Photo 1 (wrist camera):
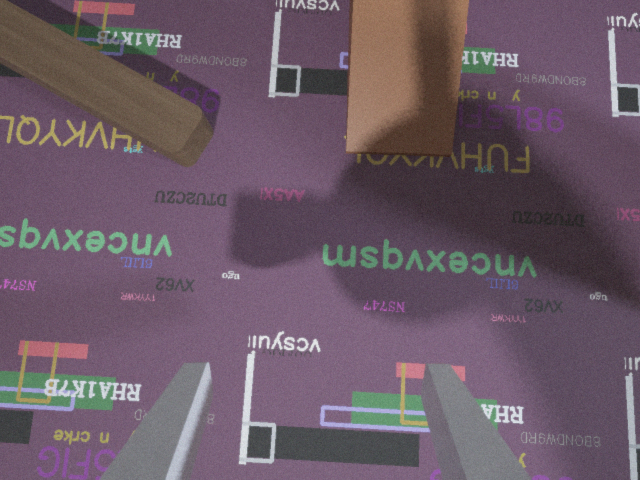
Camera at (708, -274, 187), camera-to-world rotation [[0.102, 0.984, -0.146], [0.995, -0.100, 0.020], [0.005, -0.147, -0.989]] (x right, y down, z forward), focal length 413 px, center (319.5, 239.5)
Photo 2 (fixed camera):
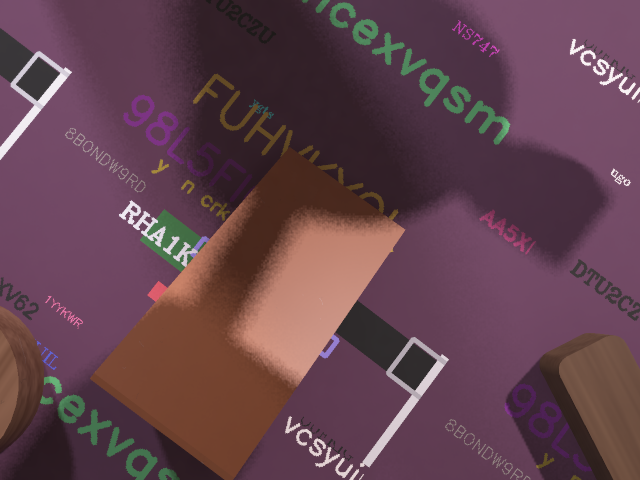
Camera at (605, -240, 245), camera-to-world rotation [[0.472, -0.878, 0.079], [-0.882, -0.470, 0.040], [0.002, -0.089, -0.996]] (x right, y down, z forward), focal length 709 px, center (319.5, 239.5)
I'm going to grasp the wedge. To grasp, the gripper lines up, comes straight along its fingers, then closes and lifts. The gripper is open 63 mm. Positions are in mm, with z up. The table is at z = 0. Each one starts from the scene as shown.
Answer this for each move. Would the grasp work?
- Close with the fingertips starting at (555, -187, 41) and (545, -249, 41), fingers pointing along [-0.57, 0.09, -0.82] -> Yes
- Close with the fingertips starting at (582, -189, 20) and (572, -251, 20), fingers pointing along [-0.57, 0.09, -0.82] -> Yes
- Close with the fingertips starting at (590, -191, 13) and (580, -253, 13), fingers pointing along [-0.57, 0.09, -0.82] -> Yes
